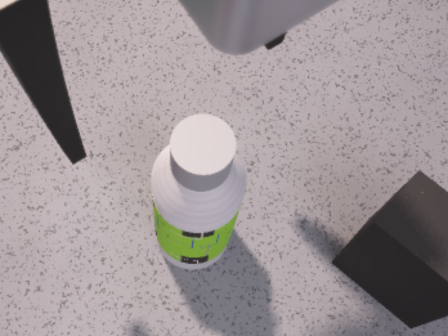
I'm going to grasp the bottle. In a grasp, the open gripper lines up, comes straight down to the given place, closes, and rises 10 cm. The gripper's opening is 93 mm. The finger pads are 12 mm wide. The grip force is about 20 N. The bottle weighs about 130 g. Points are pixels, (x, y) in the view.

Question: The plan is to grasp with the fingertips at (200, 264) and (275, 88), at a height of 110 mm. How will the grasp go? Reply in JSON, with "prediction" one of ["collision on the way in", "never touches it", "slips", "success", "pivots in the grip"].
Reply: {"prediction": "slips"}
